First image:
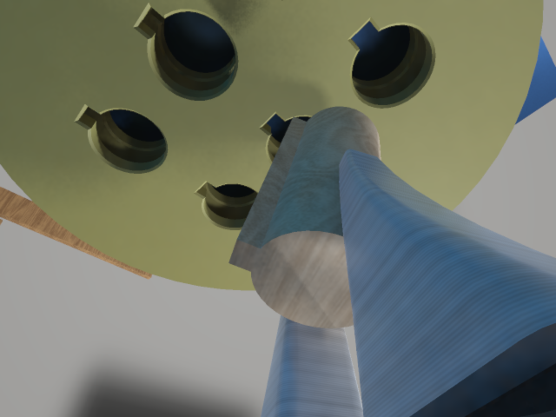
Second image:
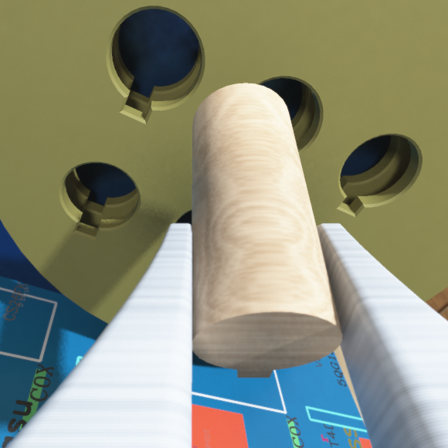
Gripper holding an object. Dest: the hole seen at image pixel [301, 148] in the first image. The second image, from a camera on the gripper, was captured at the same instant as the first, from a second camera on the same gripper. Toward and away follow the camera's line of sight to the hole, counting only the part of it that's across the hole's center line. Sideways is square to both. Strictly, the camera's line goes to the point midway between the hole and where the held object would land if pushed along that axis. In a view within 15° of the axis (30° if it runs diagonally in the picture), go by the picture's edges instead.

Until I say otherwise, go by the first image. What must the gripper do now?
Tilt the object's back end 12.2 degrees right and 10.8 degrees away from the camera, pivoting on its tip. Roll it 26.0 degrees clockwise, as seen from its back end. Shift the object 15.6 mm left and 10.8 mm away from the camera. Then push it straight in.
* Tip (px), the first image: (338, 145)
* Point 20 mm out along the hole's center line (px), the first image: (306, 174)
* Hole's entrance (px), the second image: (278, 122)
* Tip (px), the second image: (240, 126)
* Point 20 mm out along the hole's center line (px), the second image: (290, 143)
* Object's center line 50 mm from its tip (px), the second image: (254, 251)
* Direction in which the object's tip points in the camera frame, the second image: [0.00, -0.79, 0.62]
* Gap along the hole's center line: 21.2 mm
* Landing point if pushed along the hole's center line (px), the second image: (233, 105)
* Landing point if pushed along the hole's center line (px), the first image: (329, 119)
